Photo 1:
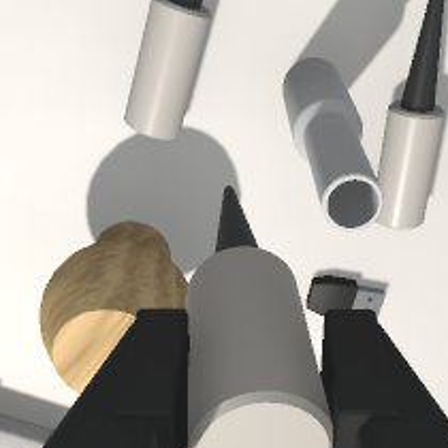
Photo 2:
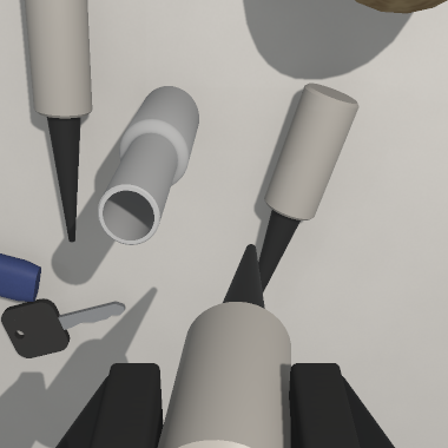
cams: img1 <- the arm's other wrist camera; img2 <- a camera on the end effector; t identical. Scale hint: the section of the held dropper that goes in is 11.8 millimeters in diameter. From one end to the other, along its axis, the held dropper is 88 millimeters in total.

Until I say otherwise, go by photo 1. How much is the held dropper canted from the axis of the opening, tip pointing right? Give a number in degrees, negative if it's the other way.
-3

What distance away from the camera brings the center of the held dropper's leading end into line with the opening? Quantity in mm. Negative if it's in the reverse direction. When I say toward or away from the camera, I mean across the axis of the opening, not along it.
+11.7

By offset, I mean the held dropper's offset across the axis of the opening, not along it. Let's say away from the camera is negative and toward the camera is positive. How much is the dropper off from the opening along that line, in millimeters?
+11.7 mm

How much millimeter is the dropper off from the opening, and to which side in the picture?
27.5 mm to the left

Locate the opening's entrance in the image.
(352, 204)

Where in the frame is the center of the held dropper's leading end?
(229, 190)

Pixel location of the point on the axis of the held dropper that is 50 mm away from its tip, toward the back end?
(243, 304)

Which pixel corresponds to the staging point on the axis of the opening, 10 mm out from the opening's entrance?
(359, 222)

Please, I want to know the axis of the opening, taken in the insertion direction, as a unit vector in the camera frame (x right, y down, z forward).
[-0.04, -0.56, 0.83]

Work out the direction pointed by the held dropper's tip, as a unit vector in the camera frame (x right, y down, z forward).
[-0.08, -0.56, 0.83]

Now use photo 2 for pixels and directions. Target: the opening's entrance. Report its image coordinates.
(128, 216)

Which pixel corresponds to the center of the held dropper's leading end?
(251, 248)

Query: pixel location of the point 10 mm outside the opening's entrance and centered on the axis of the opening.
(122, 231)

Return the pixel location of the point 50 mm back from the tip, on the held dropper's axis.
(236, 357)

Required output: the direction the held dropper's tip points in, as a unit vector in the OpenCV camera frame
[0.08, -0.56, 0.83]

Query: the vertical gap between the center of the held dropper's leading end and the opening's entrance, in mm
5.0 mm

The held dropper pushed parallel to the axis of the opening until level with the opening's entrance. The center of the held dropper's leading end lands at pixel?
(251, 240)

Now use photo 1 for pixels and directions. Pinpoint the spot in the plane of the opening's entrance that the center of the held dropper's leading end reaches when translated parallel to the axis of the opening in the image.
(228, 182)

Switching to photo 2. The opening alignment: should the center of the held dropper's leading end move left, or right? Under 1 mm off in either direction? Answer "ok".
Left

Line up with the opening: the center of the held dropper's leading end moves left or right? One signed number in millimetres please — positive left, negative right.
+29.9
